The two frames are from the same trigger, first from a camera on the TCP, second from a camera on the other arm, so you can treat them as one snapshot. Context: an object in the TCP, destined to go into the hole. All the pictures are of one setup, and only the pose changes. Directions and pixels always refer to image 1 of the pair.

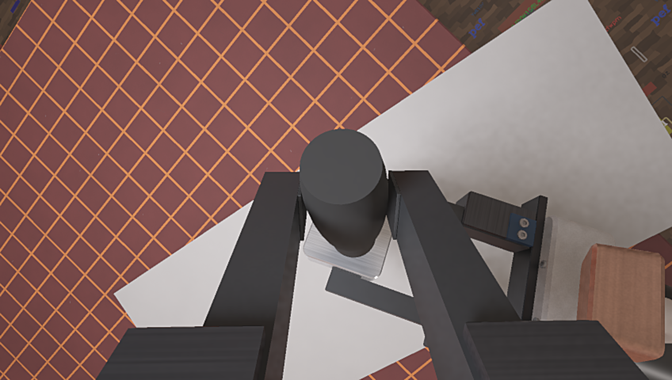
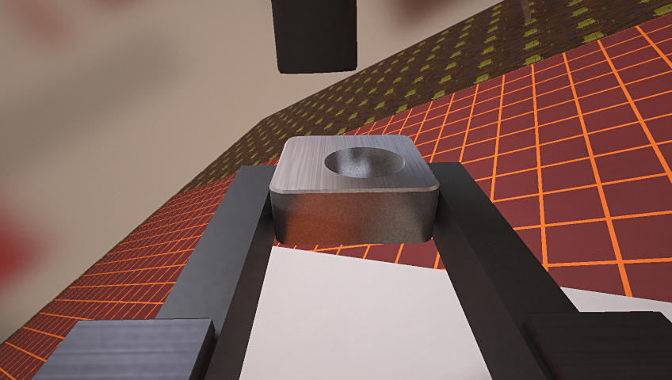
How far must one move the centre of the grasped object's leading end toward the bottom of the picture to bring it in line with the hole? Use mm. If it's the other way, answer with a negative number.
-13.2

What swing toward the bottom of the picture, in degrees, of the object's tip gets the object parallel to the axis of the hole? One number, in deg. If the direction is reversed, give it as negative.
-1
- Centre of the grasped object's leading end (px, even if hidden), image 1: (353, 235)
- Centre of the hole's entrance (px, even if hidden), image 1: (359, 224)

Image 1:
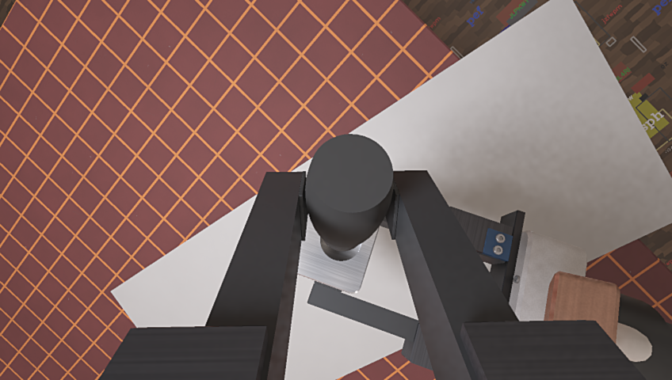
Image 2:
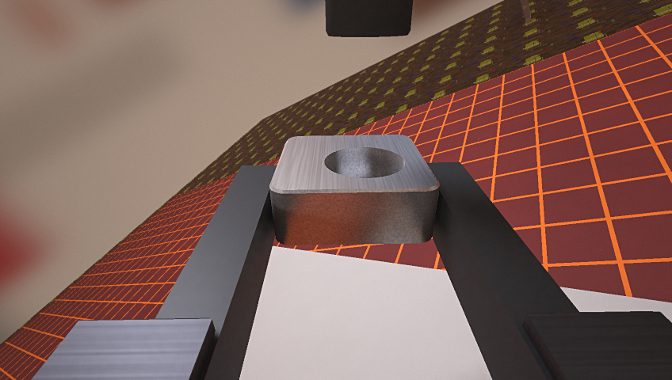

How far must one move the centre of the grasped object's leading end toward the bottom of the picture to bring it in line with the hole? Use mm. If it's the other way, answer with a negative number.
0.0

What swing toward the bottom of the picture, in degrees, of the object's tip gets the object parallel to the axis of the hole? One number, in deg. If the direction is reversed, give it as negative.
0
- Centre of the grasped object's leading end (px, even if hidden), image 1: (342, 229)
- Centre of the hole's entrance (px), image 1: (341, 239)

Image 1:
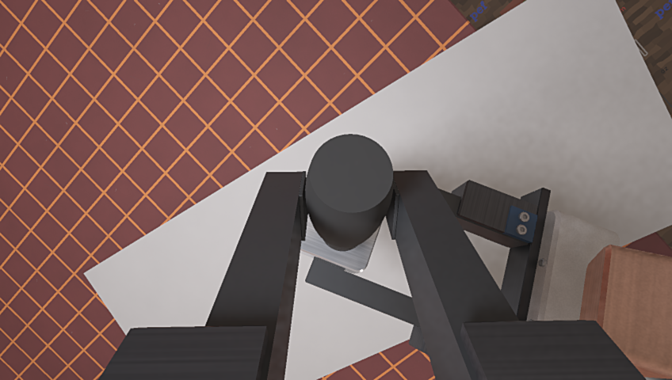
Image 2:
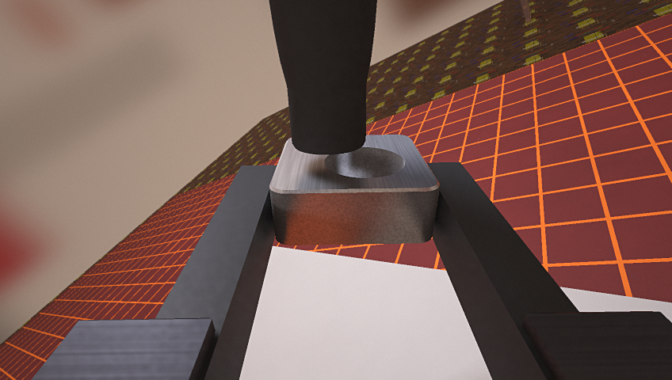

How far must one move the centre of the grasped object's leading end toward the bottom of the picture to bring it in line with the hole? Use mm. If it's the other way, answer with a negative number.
-11.4

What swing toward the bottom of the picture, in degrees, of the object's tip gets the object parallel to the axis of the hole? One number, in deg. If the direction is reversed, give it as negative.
0
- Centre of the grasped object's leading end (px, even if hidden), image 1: (342, 229)
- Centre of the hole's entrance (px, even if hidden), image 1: (346, 211)

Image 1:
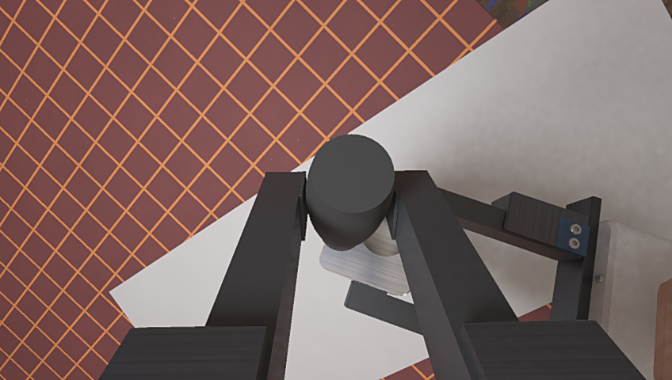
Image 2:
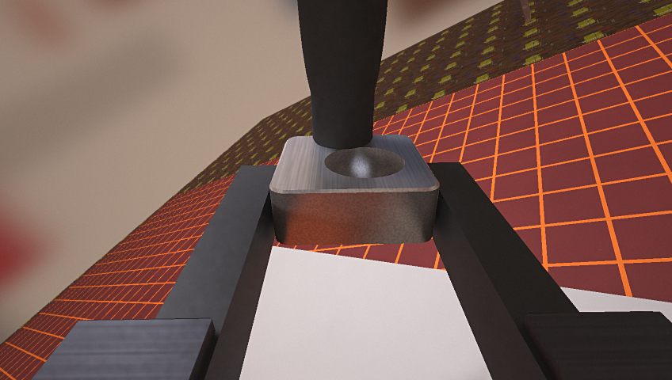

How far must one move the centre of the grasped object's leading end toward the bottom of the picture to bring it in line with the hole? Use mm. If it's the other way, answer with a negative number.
0.9

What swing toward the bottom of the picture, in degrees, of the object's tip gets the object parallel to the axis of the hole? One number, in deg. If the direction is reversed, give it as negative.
0
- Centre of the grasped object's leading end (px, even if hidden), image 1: (341, 229)
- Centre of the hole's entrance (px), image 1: (385, 231)
